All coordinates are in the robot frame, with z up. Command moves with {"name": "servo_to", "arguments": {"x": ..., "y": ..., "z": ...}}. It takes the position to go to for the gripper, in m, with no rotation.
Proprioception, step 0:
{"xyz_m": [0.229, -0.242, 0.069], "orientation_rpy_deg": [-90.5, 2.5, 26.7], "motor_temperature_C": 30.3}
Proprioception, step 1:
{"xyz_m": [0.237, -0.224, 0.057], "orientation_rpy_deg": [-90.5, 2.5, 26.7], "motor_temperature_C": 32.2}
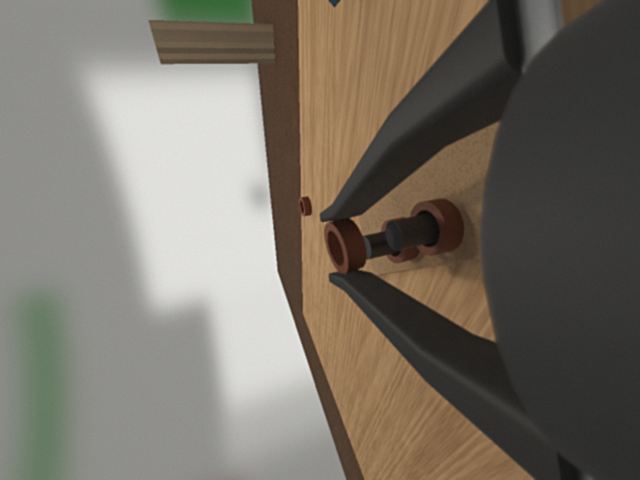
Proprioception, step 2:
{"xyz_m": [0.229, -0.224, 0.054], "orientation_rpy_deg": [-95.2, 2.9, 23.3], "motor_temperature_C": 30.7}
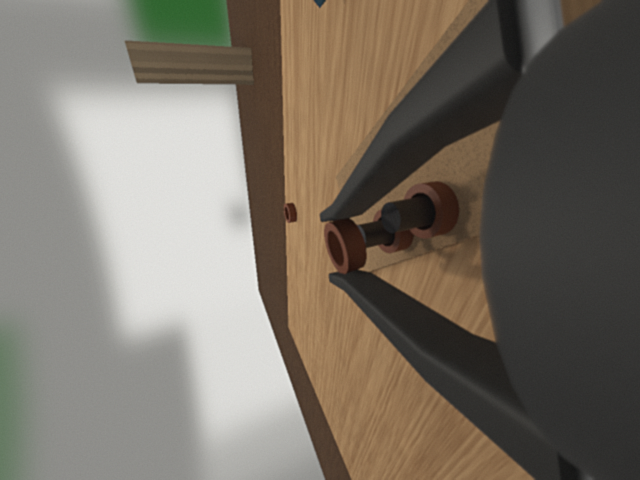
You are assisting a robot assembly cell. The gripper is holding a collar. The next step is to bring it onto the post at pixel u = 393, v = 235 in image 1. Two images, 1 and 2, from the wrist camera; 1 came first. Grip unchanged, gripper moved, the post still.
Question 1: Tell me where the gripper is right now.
[0.229, -0.224, 0.054]
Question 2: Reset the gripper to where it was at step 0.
{"name": "servo_to", "arguments": {"x": 0.229, "y": -0.242, "z": 0.069}}
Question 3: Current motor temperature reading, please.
30.7 C
